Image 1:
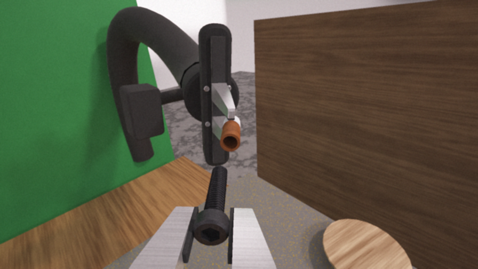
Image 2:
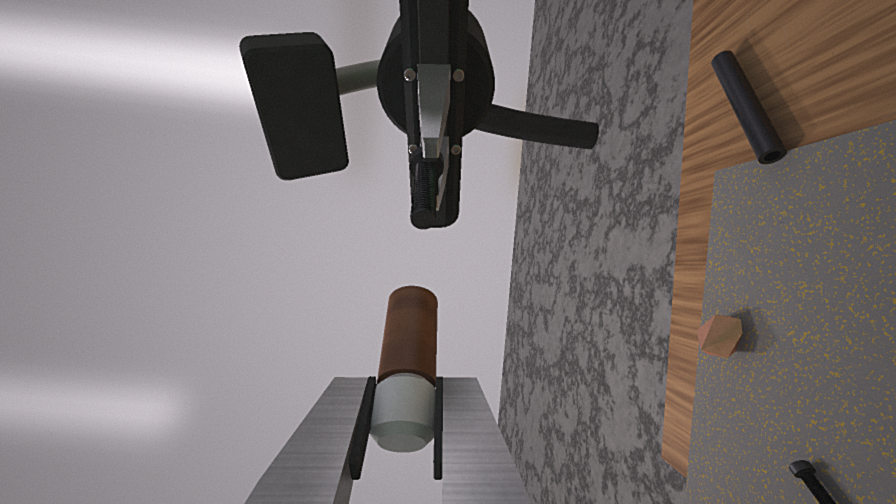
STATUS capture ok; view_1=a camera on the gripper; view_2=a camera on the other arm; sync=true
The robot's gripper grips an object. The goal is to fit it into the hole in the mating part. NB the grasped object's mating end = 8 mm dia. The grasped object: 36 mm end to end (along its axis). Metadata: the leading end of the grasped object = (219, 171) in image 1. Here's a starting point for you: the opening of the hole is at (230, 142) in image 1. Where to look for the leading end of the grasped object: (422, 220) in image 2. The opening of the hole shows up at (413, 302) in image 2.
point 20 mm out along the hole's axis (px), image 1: (228, 160)
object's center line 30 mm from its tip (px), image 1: (212, 220)
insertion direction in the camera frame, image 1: [0.01, -0.43, 0.90]
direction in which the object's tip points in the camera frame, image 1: [0.01, -0.43, 0.90]
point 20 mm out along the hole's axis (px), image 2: (417, 248)
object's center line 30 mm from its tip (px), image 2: (426, 168)
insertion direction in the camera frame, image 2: [0.00, 0.68, -0.73]
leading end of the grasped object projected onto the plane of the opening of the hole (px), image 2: (417, 292)
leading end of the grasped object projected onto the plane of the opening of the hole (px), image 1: (224, 144)
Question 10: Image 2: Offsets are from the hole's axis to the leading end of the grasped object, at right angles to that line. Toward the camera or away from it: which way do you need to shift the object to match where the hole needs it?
Away
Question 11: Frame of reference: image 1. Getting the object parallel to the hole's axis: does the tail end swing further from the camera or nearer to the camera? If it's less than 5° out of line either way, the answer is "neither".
neither
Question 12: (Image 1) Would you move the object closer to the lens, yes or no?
Yes
